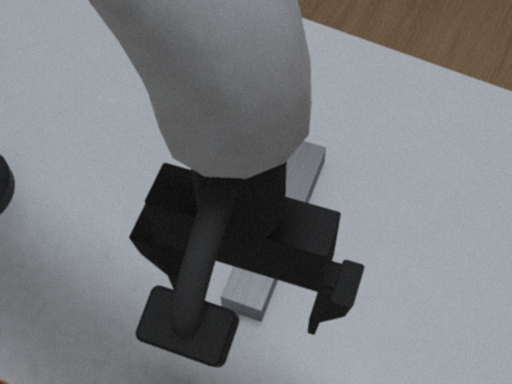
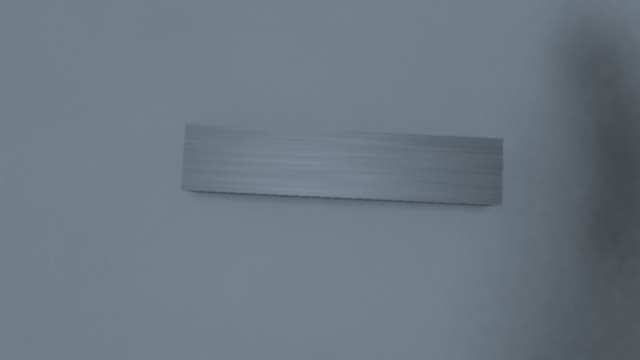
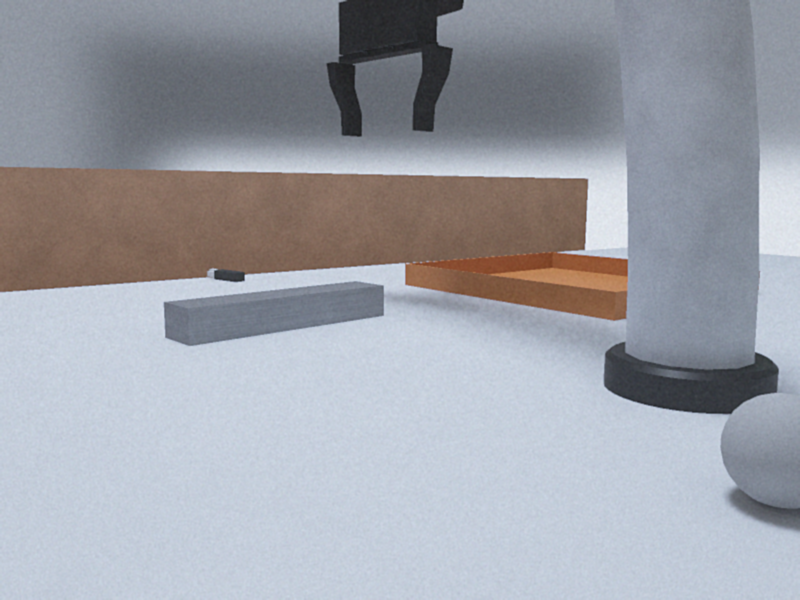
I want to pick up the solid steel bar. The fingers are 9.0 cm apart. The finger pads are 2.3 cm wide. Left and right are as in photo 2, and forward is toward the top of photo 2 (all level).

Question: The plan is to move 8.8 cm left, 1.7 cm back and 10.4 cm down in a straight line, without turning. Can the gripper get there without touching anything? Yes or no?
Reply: Yes
